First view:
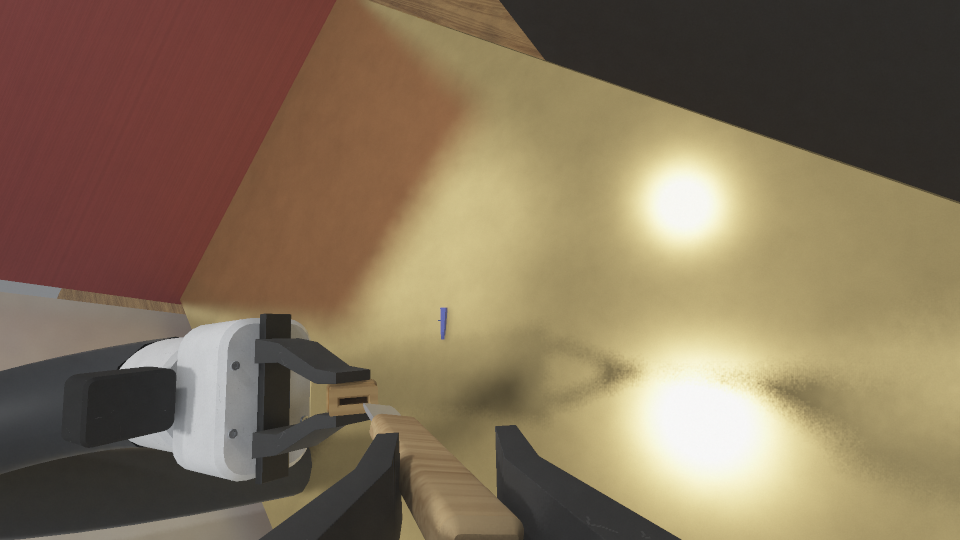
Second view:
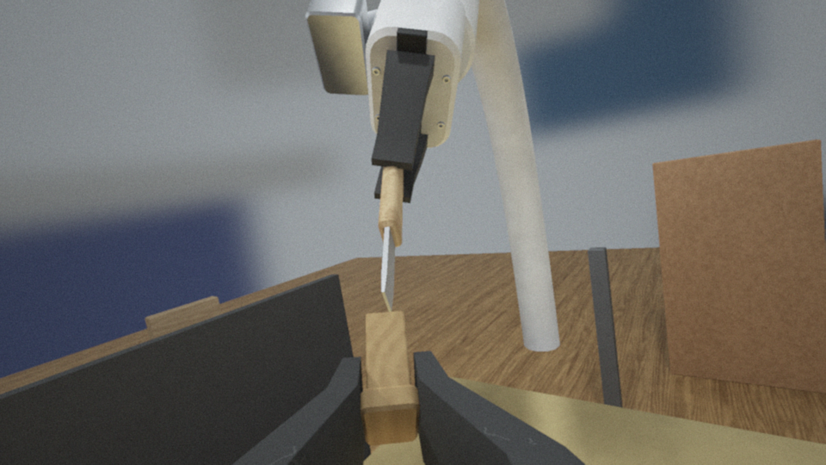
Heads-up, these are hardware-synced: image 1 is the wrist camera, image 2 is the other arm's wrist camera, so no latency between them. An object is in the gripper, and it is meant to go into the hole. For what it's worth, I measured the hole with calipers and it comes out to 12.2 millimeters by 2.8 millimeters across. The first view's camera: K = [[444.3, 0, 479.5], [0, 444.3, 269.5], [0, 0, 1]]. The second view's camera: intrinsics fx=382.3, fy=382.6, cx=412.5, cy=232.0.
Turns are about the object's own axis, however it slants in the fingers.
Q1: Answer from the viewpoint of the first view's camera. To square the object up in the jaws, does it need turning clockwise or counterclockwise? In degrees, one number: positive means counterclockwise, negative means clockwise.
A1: 12.6

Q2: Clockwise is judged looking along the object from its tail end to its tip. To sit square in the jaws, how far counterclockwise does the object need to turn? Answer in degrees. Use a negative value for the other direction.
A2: 12.6

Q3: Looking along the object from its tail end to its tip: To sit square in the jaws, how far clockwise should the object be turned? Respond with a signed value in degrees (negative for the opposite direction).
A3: -12.6

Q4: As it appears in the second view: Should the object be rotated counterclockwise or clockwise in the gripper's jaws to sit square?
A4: Clockwise
